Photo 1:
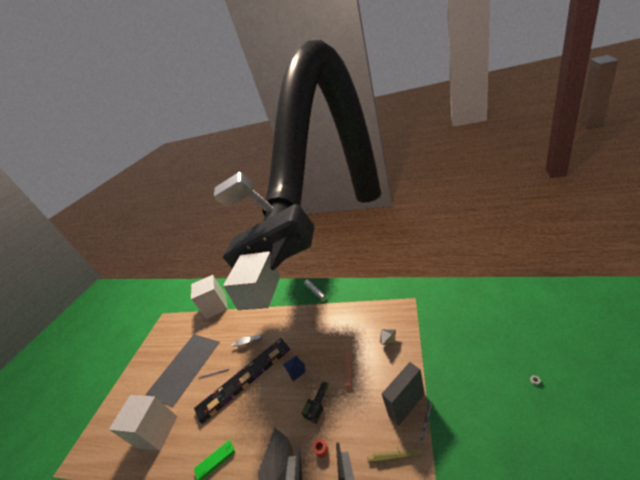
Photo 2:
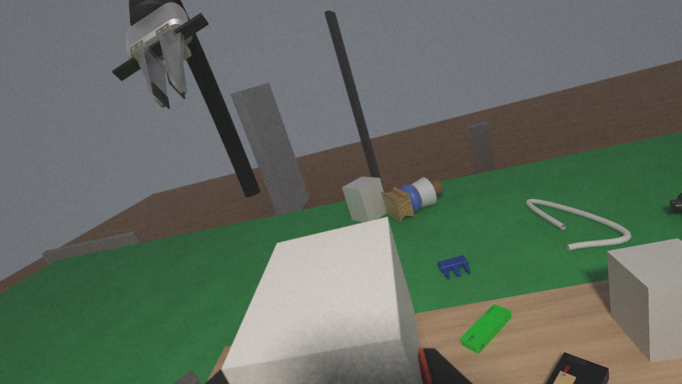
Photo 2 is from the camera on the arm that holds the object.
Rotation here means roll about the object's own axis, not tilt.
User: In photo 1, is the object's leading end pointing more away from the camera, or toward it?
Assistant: Toward
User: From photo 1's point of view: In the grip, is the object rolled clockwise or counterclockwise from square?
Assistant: Clockwise
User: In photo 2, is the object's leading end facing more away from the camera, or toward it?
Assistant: Away
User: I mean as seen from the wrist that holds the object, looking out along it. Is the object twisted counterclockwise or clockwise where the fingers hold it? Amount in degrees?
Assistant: Counterclockwise, 17°
